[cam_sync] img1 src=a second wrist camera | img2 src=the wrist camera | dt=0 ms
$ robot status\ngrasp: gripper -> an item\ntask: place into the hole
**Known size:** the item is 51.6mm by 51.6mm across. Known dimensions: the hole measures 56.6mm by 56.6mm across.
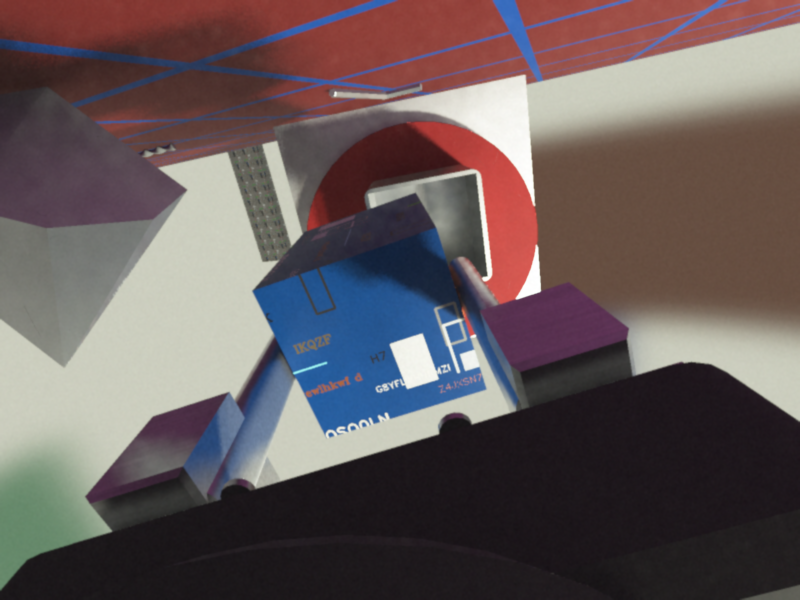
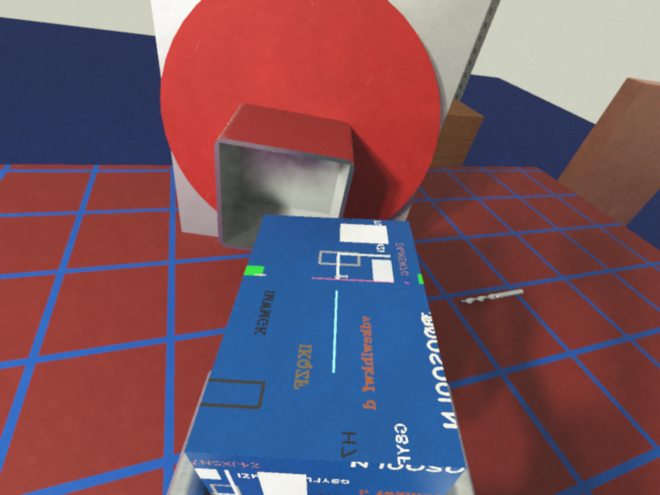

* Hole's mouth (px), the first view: [430, 236]
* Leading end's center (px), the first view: [379, 266]
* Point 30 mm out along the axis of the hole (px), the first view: [435, 250]
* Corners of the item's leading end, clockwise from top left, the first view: [304, 231], [415, 192], [449, 298], [347, 331]
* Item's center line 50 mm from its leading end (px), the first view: [377, 307]
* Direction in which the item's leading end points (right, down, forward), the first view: [-0.03, -0.36, 0.93]
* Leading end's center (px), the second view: [333, 270]
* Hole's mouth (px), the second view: [280, 208]
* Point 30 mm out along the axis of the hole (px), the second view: [271, 248]
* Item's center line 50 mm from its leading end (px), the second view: [327, 388]
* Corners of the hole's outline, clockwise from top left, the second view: [218, 142], [350, 164], [328, 259], [222, 244]
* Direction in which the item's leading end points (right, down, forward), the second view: [0.04, -0.64, 0.77]
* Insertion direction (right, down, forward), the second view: [0.02, -0.64, 0.76]
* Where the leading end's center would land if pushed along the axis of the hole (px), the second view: [334, 216]
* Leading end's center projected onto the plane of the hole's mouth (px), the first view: [382, 246]
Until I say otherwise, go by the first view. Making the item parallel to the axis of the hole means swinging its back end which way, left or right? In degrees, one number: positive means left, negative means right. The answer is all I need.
1
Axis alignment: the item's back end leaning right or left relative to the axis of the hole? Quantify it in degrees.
Right, 1°
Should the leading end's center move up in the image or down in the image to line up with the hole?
Up
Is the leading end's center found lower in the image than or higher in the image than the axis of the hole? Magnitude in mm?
Lower, 5.0 mm
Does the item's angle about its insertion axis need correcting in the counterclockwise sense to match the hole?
No.
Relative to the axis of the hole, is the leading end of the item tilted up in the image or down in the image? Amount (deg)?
0°
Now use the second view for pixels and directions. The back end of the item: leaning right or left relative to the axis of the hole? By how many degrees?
Left, 1°
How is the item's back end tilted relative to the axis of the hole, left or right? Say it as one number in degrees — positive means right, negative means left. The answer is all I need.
-1
